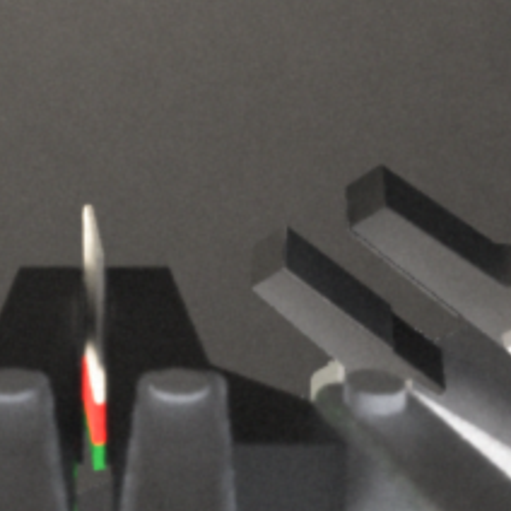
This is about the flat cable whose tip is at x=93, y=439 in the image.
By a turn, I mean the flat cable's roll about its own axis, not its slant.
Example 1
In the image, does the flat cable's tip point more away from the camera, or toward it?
away

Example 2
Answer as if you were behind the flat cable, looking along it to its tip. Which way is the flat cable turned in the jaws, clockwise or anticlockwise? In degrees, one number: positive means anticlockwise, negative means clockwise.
8
